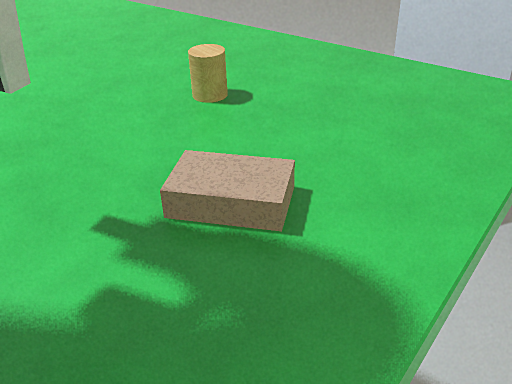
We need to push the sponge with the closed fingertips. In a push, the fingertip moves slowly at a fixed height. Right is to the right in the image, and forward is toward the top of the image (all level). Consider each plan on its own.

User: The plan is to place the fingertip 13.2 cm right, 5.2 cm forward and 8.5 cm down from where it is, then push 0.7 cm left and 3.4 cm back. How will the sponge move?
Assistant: It slides, and turns counterclockwise by about 20° (seen from above).

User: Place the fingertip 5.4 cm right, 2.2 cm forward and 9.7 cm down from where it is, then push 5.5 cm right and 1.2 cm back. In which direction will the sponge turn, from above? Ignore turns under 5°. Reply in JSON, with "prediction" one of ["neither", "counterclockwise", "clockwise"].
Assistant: {"prediction": "neither"}

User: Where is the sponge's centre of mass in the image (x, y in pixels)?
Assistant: (230, 188)
